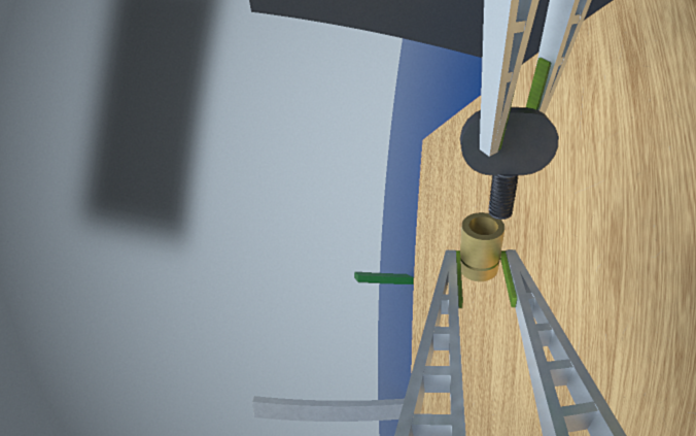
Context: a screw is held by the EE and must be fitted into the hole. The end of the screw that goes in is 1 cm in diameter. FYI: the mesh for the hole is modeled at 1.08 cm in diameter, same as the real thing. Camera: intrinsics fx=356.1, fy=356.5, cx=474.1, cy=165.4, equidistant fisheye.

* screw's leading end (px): [500, 212]
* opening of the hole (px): [483, 225]
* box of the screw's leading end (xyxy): [488, 205, 512, 220]
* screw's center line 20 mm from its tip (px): [506, 168]
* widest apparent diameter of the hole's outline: 29 px
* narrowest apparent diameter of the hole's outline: 18 px
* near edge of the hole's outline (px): [482, 235]
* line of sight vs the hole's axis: 51°
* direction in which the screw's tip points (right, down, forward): [-0.07, 0.87, 0.50]
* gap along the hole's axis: 0.1 mm
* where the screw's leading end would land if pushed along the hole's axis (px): [500, 212]
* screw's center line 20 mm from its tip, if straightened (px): [506, 168]

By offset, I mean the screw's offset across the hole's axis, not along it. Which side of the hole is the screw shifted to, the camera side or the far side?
The far side, 9.1 mm.

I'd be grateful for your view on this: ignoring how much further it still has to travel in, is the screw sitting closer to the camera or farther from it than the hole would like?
farther
